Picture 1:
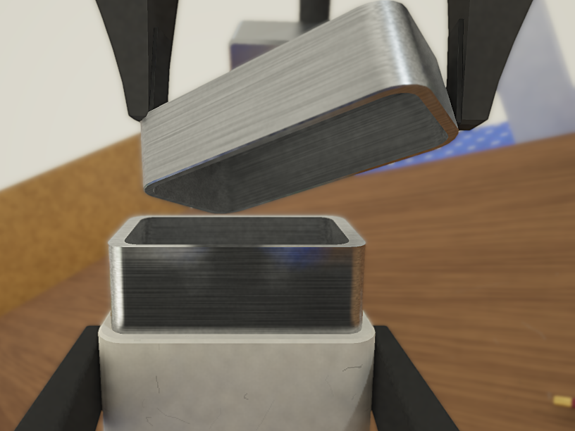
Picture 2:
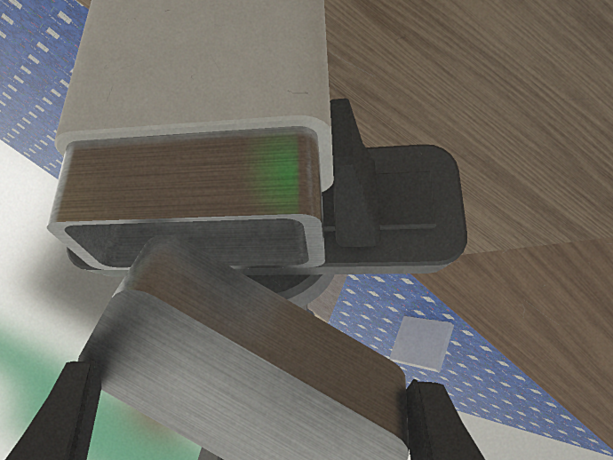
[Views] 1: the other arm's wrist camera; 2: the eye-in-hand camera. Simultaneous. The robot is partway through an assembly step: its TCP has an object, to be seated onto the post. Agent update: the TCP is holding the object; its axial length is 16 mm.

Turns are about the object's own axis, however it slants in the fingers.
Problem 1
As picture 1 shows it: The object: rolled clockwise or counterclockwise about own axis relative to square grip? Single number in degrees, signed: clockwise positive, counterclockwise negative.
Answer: -25
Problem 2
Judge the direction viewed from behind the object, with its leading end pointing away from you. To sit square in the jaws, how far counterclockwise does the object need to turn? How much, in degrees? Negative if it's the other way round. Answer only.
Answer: 25
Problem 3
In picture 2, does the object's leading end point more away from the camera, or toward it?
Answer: Away
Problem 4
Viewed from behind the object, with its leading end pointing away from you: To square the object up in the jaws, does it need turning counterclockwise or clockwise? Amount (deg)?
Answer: Counterclockwise, 25 degrees
